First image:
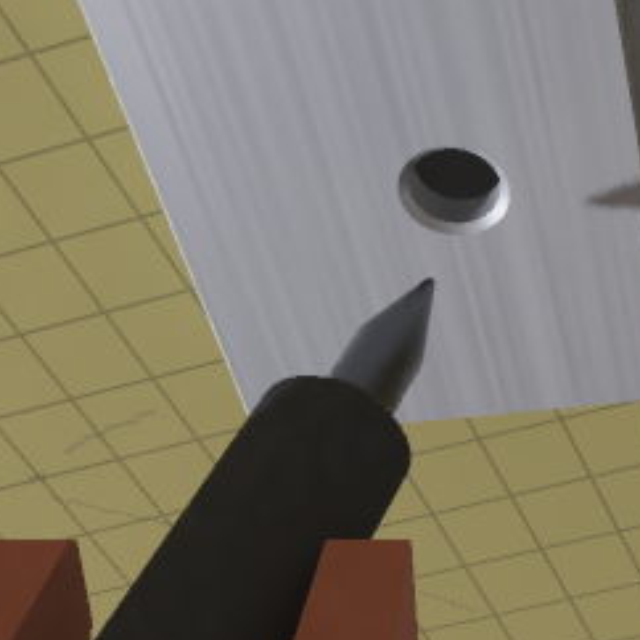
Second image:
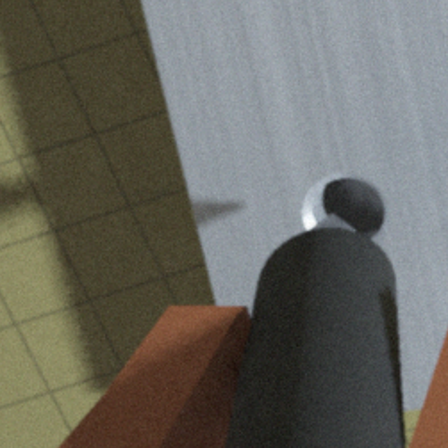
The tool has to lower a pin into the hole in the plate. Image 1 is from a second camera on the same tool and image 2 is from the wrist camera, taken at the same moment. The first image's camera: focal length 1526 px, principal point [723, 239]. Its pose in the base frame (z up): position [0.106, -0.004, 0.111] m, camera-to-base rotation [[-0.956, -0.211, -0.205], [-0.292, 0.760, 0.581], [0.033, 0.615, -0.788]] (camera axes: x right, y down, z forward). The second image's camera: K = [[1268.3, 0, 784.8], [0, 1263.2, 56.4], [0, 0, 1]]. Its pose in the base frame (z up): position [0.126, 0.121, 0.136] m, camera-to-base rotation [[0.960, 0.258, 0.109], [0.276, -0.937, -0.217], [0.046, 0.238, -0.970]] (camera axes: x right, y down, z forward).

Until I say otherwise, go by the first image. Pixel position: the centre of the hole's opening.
[453, 191]

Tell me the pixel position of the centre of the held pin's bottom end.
[430, 281]

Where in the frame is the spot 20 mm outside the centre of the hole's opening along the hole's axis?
[421, 369]

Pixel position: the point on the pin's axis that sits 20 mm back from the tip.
[311, 474]

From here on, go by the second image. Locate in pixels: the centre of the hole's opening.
[346, 214]

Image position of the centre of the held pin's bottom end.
[332, 218]

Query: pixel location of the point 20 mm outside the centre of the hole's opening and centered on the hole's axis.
[277, 299]

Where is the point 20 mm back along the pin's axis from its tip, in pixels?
[326, 306]

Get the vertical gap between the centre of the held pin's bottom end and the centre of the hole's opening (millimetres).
8

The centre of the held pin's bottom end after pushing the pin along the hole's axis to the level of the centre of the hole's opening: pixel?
[355, 189]

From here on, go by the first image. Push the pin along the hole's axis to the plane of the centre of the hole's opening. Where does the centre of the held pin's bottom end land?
[442, 218]

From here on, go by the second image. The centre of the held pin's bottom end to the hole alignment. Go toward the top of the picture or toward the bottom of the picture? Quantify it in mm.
3 mm down

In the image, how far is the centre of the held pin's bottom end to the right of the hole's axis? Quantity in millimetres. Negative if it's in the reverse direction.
1

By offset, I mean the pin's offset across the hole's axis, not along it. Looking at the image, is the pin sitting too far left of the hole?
No

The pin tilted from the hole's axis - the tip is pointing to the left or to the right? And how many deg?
15° left

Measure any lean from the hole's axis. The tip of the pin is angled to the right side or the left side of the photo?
It is angled to the left side.

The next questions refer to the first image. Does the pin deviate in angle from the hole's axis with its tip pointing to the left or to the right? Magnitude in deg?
15° right
